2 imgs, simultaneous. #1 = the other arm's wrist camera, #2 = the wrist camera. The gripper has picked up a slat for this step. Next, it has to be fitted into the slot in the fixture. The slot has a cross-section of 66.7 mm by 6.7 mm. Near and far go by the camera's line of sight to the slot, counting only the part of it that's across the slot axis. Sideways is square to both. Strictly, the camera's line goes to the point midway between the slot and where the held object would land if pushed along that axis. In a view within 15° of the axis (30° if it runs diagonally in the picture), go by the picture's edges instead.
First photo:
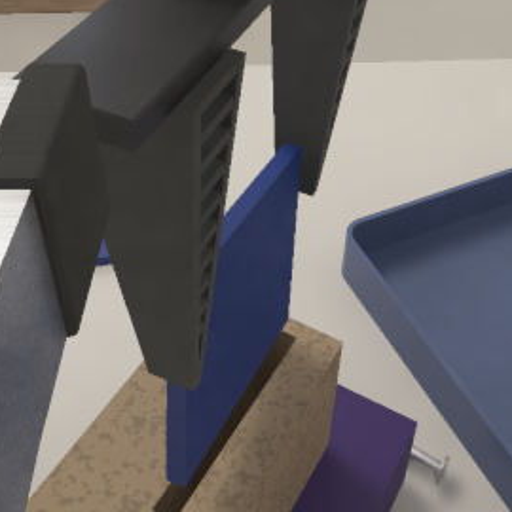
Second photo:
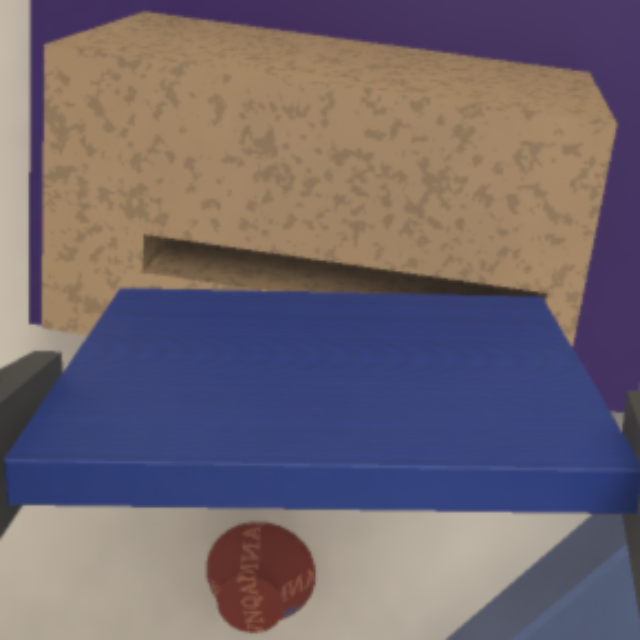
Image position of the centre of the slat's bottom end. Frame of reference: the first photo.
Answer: [233, 391]

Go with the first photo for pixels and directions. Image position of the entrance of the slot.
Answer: [231, 415]

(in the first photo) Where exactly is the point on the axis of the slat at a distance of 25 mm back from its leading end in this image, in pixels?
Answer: [237, 321]

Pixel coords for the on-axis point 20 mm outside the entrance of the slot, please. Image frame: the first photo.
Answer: [233, 370]

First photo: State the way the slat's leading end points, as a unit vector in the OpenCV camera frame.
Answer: [-0.08, 0.90, 0.44]

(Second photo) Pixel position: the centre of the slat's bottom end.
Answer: [332, 307]

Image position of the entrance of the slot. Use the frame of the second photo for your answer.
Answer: [341, 282]

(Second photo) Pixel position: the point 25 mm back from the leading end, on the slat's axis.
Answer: [331, 364]

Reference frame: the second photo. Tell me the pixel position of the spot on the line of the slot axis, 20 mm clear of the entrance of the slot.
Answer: [324, 326]

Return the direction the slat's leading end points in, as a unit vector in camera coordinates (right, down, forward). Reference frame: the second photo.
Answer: [-0.03, -0.31, 0.95]

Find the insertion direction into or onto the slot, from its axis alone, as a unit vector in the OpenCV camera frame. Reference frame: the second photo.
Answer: [0.10, -0.35, 0.93]

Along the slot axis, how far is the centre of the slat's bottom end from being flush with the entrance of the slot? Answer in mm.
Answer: 11 mm

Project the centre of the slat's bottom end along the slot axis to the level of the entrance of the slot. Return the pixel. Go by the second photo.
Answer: [341, 285]

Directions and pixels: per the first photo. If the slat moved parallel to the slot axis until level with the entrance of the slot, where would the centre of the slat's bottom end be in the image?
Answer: [232, 416]

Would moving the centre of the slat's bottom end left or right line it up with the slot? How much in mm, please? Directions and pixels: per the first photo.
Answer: 0 mm

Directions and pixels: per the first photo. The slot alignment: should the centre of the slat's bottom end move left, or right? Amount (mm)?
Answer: 0 mm

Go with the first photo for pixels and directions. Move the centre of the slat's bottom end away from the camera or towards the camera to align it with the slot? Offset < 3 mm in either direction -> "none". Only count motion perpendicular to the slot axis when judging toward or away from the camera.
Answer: none

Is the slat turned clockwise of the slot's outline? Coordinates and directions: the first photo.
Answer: No.

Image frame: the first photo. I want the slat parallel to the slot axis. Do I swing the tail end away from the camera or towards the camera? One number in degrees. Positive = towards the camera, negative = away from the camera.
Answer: +8

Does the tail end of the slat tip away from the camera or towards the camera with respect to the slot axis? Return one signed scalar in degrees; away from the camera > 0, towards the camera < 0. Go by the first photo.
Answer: +8
